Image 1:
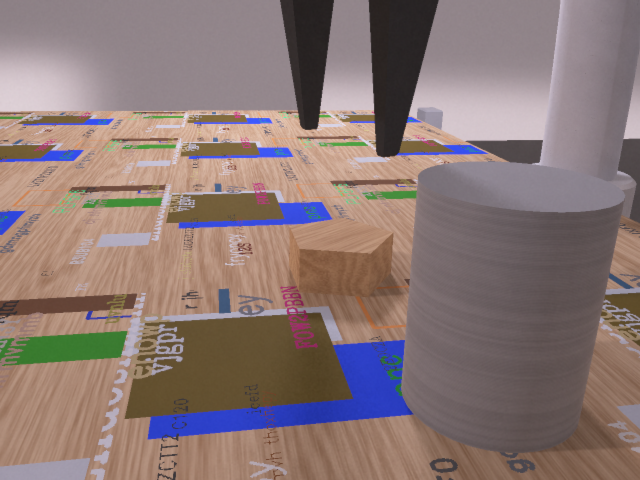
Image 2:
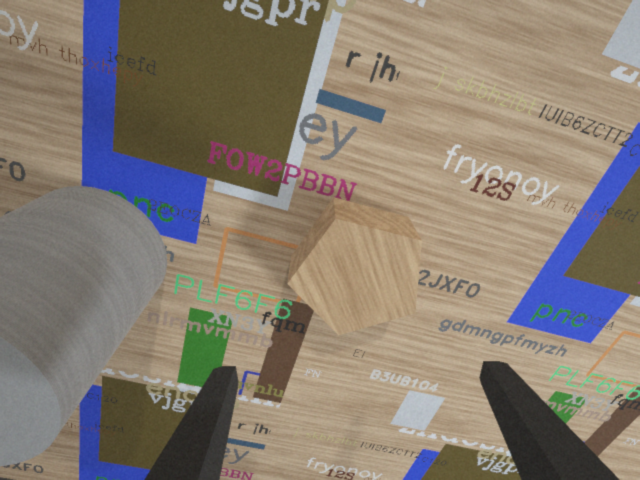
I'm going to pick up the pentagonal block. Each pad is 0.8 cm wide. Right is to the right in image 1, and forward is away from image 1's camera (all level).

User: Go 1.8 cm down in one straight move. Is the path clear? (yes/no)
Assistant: yes
